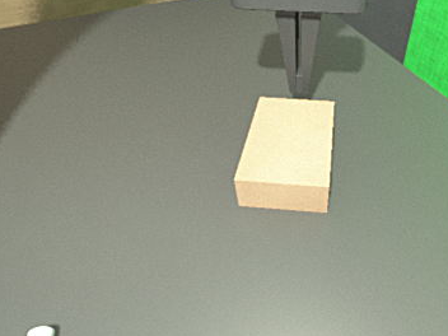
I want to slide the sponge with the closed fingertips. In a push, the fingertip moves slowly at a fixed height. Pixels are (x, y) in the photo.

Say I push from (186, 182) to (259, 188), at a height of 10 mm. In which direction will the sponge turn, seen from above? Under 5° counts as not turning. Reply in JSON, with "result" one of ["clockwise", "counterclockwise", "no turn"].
{"result": "counterclockwise"}
